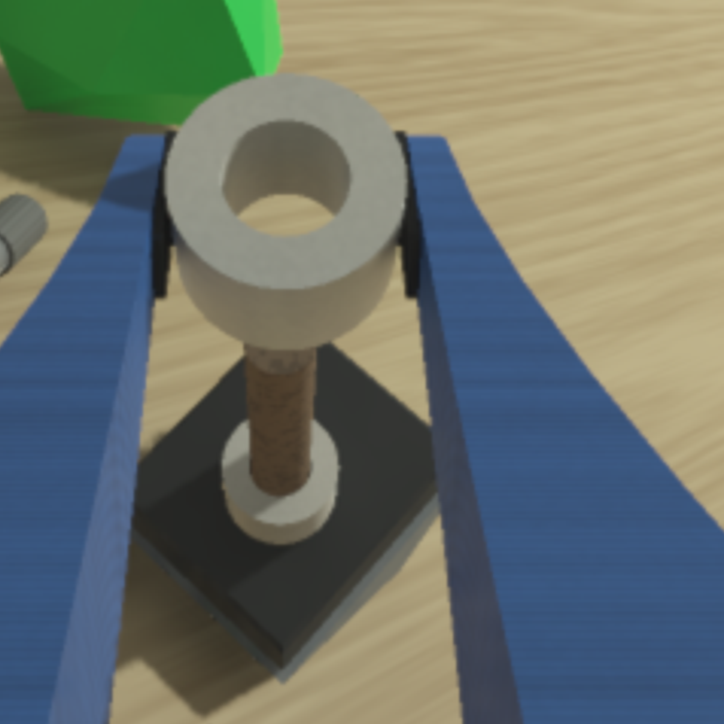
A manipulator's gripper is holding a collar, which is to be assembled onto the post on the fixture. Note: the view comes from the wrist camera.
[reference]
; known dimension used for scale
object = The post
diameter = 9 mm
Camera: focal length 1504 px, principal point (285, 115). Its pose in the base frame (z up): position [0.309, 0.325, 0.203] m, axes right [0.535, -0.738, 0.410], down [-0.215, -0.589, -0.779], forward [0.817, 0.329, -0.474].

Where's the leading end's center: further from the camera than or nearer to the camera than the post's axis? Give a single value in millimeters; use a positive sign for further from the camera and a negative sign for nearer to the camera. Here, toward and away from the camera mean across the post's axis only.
-15.7
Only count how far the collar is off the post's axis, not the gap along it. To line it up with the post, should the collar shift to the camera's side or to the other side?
the other side
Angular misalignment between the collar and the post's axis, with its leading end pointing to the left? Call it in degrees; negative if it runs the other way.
0
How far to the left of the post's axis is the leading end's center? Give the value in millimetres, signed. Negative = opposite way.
-0.5
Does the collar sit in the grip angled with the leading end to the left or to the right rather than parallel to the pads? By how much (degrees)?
0 degrees
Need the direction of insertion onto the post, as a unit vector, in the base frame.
[0.60, 0.00, -0.80]
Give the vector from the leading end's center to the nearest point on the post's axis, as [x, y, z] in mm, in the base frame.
[9.0, 10.9, 6.8]
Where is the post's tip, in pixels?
(280, 339)
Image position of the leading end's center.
(285, 247)
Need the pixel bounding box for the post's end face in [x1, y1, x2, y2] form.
[243, 305, 317, 374]
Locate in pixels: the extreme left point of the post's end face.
(243, 339)
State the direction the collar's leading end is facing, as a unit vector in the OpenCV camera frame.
[0.00, 0.49, 0.87]
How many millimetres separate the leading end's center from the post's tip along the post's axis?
61.6 mm
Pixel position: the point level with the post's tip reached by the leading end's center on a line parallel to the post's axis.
(284, 466)
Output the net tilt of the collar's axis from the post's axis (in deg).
0 degrees
